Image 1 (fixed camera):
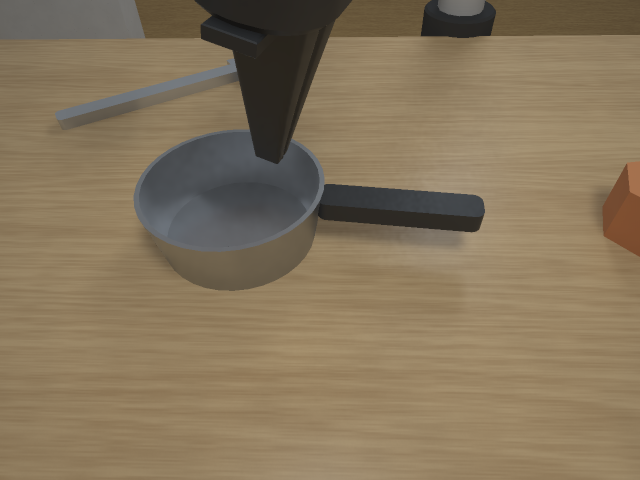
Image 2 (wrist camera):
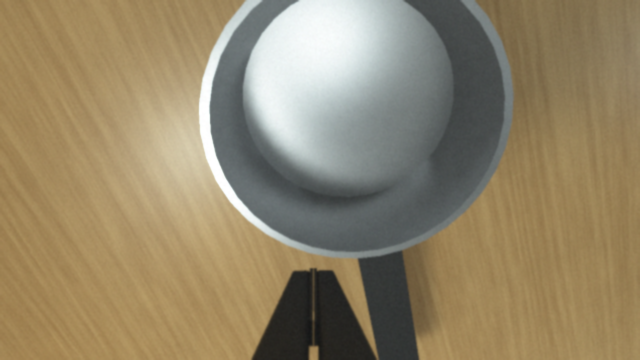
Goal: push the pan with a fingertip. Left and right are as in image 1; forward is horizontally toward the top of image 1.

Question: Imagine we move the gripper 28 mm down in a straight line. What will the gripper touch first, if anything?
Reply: Nothing
